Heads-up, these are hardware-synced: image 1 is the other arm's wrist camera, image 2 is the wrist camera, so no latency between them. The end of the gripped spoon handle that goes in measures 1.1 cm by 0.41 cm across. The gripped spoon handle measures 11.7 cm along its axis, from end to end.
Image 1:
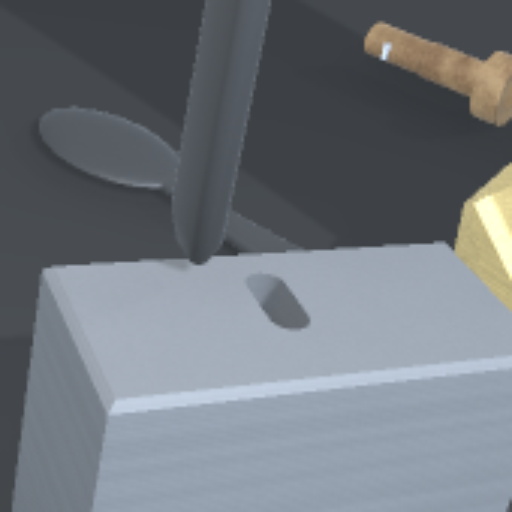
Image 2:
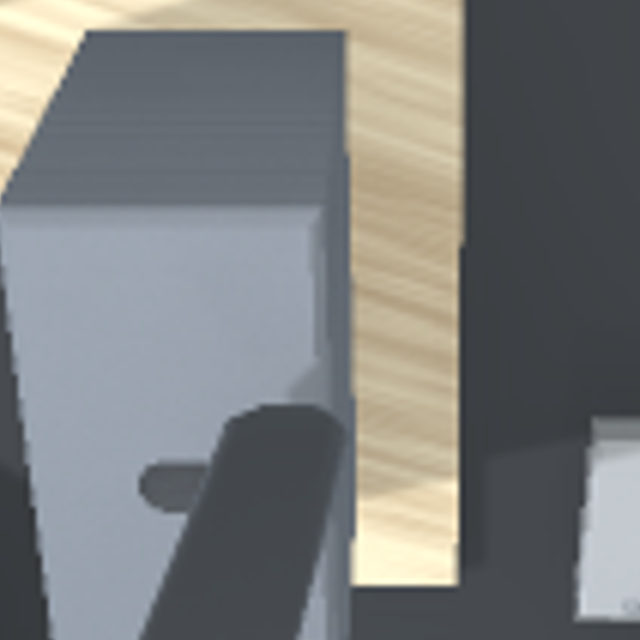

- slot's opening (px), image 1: (277, 300)
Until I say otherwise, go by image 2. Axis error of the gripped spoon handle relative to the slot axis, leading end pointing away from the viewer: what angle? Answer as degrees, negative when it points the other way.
1
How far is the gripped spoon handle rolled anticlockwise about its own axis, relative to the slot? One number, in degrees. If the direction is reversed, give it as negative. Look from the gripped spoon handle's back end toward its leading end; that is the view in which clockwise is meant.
0
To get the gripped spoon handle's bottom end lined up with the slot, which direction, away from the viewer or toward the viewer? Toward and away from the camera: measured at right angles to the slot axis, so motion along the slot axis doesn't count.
away
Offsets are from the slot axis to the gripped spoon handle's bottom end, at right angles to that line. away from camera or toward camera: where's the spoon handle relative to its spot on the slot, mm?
toward camera, 10.0 mm
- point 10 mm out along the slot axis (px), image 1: (293, 229)
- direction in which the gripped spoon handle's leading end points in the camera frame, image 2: [0.08, -0.53, 0.85]
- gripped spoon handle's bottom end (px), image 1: (191, 248)
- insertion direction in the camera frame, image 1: [-0.18, 0.89, 0.43]
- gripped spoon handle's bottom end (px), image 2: (292, 417)
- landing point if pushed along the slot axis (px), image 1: (188, 267)
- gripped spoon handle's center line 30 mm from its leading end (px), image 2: (234, 594)
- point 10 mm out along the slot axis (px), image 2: (193, 545)
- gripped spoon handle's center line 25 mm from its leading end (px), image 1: (224, 69)
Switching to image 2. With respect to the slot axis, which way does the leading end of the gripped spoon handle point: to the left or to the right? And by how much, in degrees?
right, 5°
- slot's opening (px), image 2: (205, 487)
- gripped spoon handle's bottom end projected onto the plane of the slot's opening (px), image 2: (294, 403)
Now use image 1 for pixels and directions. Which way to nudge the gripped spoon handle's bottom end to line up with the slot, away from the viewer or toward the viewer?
toward
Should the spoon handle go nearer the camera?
Yes
